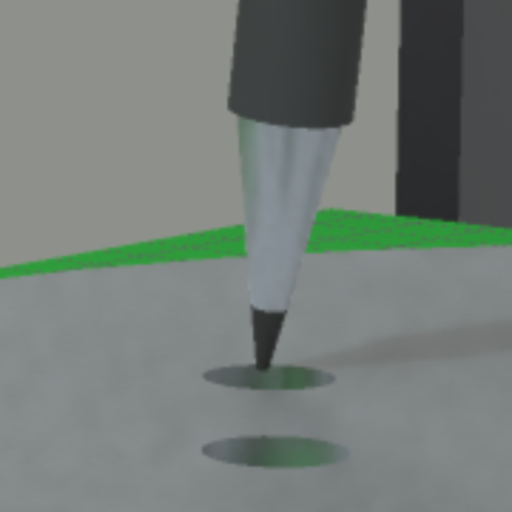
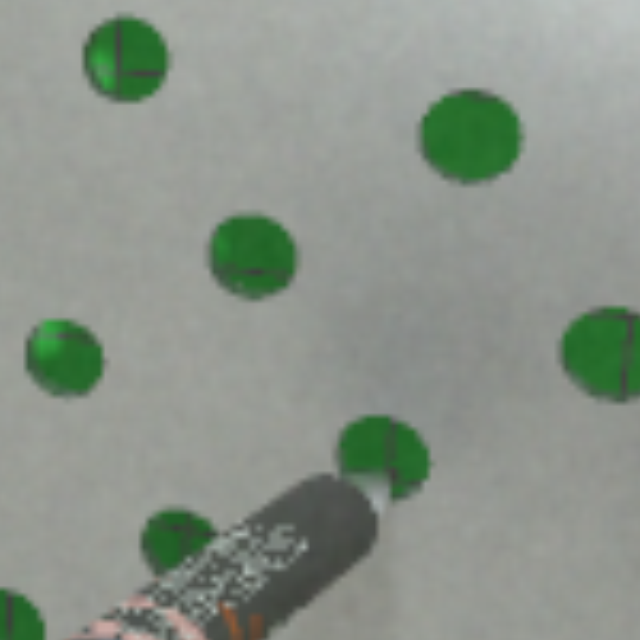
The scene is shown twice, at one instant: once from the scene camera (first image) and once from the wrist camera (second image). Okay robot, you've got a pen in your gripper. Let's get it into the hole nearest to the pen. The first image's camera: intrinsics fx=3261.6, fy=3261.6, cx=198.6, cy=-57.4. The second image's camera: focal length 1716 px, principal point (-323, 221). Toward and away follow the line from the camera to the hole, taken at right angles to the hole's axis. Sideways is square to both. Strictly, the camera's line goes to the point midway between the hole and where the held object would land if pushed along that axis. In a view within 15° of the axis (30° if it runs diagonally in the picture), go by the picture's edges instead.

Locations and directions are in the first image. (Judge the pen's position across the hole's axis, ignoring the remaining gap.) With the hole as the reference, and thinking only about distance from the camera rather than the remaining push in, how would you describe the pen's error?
Further from the camera than the target
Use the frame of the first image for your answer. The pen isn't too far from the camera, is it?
Yes, it is.
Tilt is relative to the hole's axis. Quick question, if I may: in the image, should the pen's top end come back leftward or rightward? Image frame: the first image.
It should come back 5° leftward.
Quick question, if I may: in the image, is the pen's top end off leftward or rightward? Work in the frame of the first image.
It is off 5° rightward.
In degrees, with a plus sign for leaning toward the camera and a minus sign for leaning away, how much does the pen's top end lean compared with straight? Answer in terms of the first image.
+7°
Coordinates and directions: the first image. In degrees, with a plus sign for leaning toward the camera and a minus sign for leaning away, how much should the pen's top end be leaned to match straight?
-7°
